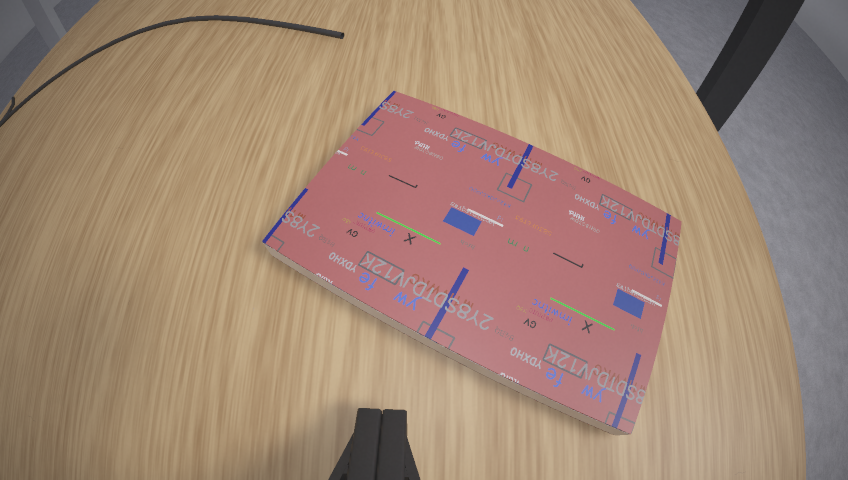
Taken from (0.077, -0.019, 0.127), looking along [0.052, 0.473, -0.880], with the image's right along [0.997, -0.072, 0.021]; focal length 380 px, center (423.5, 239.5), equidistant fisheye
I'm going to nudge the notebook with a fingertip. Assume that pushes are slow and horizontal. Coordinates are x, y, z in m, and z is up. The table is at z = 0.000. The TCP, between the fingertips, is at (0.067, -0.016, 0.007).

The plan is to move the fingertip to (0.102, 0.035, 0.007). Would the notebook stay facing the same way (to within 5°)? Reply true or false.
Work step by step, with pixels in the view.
The push goes from (383, 421) to (477, 264).
In the view, it goes mostly up.
The center of mass is at (494, 237).
The push's line passes through the center of mass.
Pushing up, through the center of mass, slides it with almost no turn.
Answer: true
